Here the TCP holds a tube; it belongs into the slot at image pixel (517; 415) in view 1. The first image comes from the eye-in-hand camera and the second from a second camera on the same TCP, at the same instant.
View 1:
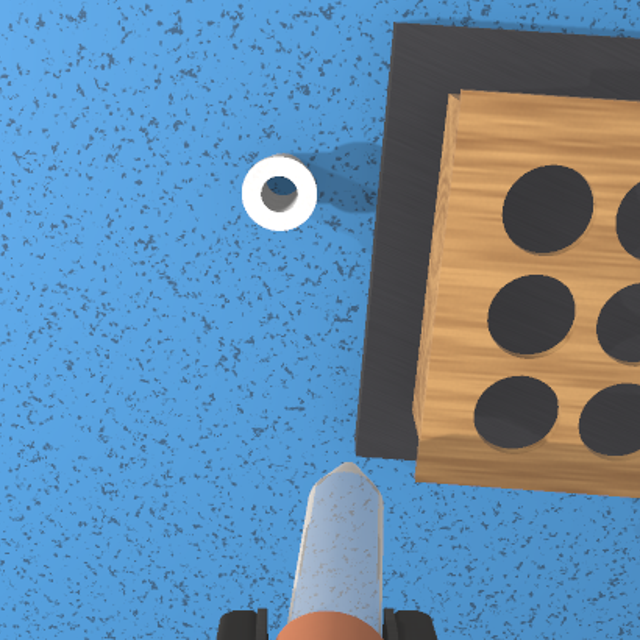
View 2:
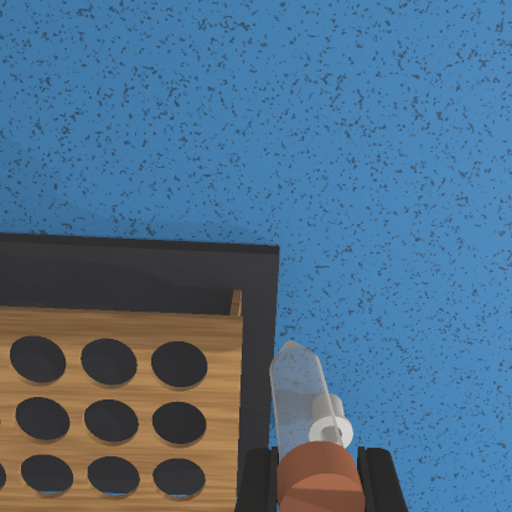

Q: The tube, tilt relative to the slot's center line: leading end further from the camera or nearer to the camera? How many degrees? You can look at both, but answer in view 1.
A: 1° further
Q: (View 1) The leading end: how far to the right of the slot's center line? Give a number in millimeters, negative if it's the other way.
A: -40.0
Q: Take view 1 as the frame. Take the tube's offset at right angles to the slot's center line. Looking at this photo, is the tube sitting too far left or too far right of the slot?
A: It's sitting too far left.
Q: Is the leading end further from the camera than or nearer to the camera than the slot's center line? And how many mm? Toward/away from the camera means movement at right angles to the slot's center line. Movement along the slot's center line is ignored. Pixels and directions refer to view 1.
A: 0.4 mm further
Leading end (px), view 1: (349, 469)
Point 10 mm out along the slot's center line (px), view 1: (527, 436)
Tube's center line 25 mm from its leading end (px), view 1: (342, 535)
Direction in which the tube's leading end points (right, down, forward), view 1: [0.11, -0.29, 0.95]
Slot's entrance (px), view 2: (178, 366)
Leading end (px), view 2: (290, 345)
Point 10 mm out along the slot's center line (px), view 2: (173, 383)
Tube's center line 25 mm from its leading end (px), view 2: (299, 390)
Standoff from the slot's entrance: 6.2 mm
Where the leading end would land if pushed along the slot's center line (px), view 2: (290, 336)
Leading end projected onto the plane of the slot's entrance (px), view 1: (348, 455)
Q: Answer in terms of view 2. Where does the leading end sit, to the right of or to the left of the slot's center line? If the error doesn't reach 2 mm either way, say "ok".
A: Right
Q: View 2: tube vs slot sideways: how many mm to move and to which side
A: 36.4 mm, left
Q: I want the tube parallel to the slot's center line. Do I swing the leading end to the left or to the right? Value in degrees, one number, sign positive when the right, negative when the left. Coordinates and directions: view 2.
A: 4
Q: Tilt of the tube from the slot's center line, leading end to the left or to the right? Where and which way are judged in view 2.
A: Left
